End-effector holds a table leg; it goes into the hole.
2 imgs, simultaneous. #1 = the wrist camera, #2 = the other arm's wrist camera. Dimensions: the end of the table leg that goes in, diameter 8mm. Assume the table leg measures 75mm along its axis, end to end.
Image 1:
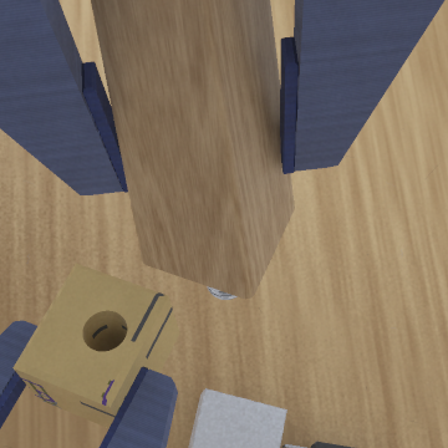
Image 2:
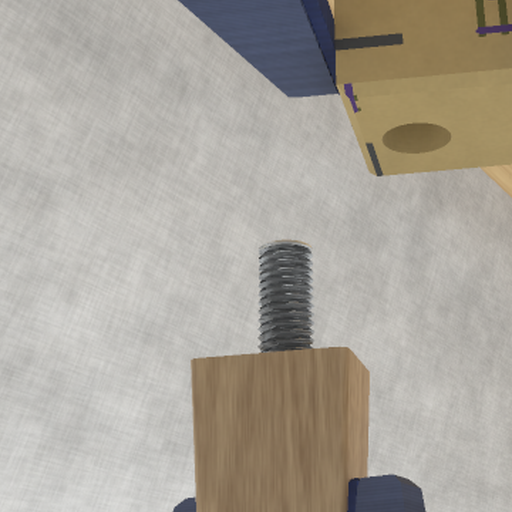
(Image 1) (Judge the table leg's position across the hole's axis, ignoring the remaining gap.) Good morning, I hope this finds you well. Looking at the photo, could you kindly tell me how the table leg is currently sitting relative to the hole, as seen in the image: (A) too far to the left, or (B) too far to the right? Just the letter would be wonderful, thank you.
B
